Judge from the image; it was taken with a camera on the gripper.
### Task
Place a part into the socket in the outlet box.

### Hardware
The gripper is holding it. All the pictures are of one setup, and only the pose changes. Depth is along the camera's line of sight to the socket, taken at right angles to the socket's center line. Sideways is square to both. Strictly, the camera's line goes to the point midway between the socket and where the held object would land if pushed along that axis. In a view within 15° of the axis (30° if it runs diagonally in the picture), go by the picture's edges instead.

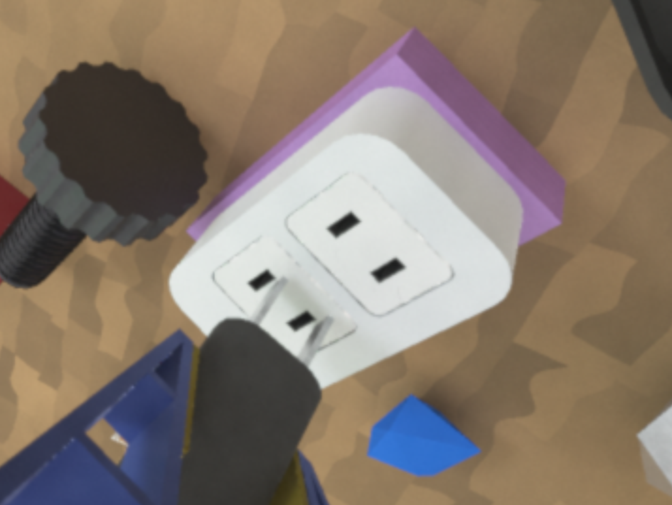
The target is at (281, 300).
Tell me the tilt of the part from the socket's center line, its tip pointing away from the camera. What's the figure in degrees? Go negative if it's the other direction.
-6

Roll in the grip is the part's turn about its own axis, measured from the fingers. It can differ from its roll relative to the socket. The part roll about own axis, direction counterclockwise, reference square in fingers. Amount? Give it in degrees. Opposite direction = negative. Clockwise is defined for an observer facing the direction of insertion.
8

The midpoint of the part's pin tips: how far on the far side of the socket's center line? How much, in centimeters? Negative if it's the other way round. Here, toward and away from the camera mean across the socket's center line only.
-0.44

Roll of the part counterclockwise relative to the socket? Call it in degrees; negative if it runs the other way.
8

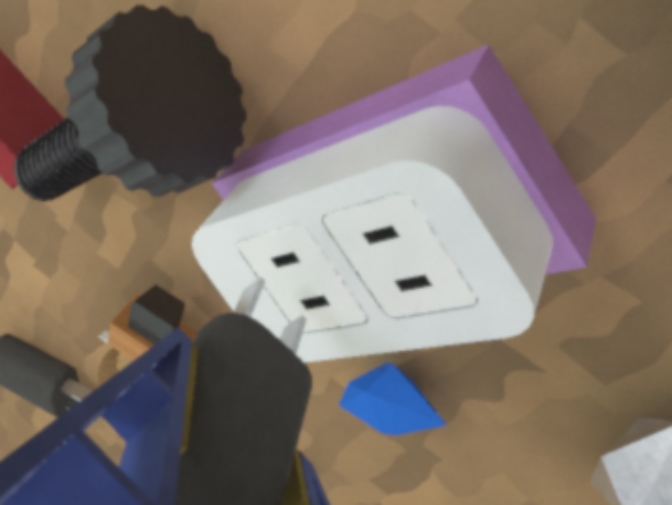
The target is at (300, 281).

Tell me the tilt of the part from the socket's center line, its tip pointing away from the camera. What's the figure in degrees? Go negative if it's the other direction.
11

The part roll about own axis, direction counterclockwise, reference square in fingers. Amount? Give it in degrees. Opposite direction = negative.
0

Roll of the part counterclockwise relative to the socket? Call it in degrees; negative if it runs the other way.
13

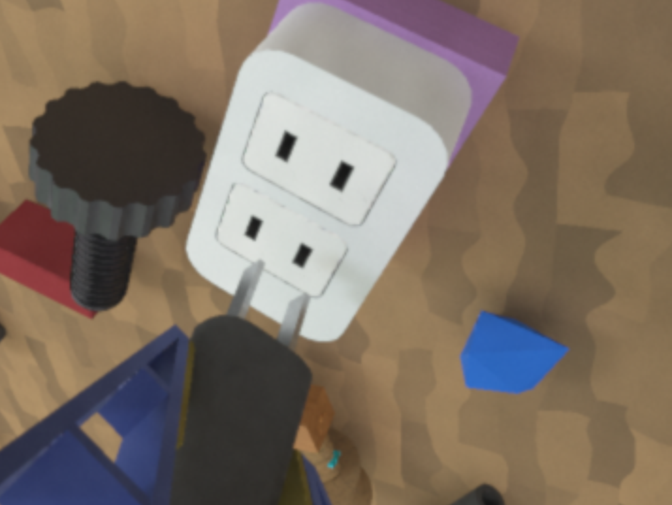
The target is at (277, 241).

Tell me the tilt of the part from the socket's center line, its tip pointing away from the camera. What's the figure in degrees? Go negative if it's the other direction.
-3

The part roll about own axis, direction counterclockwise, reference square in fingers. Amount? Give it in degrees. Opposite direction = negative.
0

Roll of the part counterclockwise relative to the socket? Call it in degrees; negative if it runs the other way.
-21

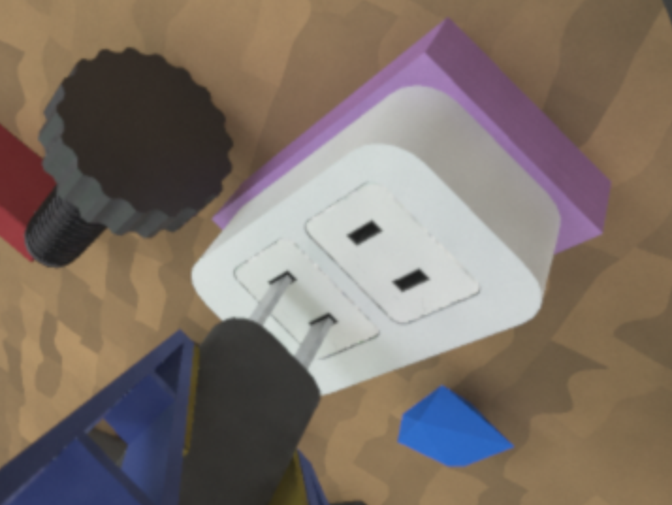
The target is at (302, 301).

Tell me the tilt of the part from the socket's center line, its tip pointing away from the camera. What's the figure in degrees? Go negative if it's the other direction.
0

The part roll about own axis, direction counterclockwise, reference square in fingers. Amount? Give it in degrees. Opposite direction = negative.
0

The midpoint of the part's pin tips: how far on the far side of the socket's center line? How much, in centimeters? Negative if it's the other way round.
0.00

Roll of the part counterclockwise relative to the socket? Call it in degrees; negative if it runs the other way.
0

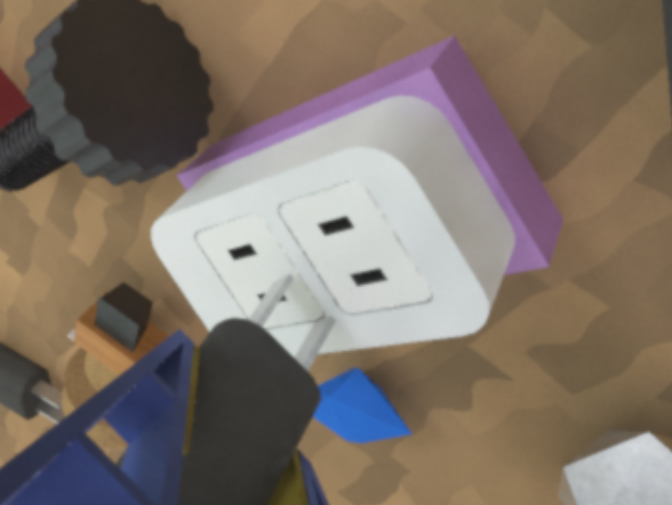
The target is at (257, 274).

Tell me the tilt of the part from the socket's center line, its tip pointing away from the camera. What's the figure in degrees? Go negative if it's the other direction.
-5

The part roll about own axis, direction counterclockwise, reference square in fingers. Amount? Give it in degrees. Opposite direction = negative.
0

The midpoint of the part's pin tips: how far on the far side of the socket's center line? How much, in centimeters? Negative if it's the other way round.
-0.53

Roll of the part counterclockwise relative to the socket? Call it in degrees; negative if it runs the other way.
13

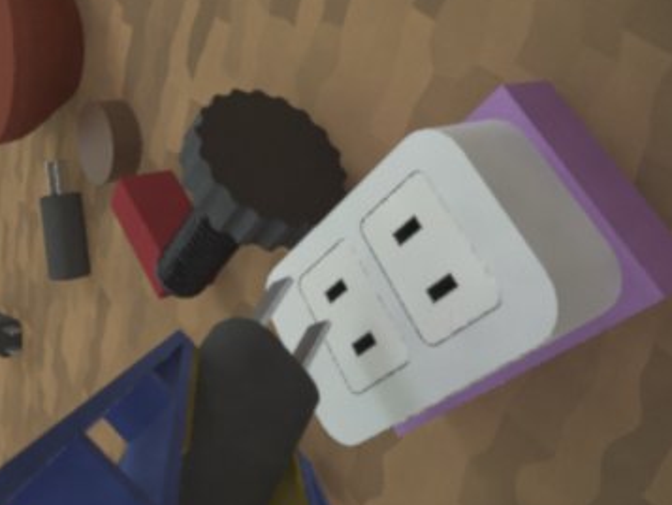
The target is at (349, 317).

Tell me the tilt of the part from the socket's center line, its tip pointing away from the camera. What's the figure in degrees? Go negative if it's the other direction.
7

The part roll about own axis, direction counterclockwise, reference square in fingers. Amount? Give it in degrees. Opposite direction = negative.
-6

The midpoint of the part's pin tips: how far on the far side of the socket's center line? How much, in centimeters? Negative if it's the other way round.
0.13

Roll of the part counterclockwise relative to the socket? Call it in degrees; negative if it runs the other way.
-15
